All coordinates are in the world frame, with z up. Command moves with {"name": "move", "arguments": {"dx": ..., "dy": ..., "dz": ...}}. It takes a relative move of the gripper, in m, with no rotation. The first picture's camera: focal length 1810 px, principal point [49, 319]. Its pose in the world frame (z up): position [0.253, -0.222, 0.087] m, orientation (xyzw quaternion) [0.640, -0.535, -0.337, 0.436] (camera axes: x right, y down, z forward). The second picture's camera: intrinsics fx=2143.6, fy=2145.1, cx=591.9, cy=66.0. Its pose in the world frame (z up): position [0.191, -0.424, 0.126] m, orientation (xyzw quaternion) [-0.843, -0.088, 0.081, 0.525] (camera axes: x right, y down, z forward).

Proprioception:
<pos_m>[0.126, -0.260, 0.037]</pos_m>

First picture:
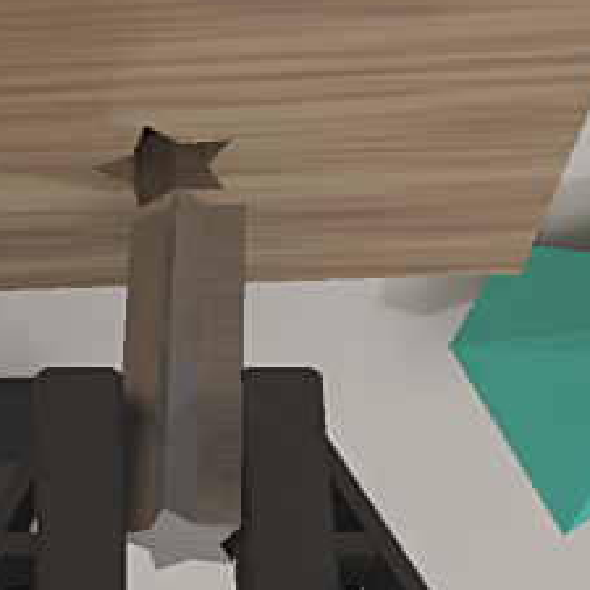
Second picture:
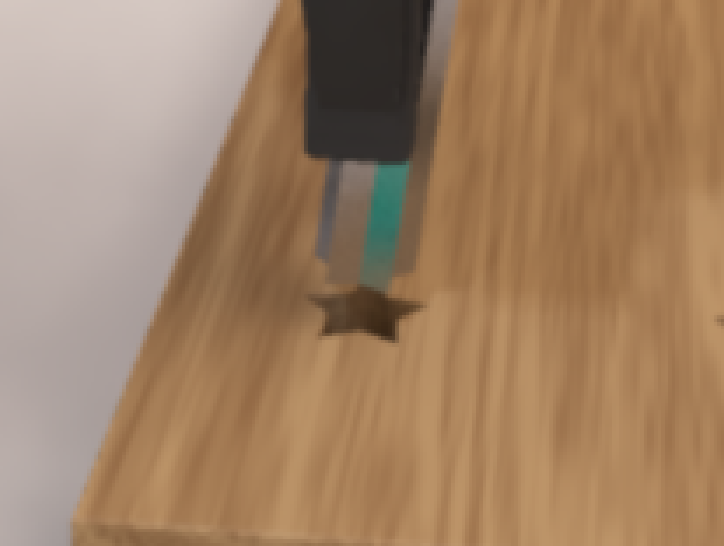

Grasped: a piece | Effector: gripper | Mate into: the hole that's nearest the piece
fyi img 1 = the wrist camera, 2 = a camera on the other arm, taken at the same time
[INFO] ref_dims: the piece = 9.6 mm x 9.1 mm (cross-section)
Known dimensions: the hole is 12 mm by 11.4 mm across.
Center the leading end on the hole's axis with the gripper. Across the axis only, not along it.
{"name": "move", "arguments": {"dx": 0.000, "dy": 0.002, "dz": 0.000}}
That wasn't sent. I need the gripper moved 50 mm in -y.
{"name": "move", "arguments": {"dx": 0.000, "dy": -0.050, "dz": 0.000}}
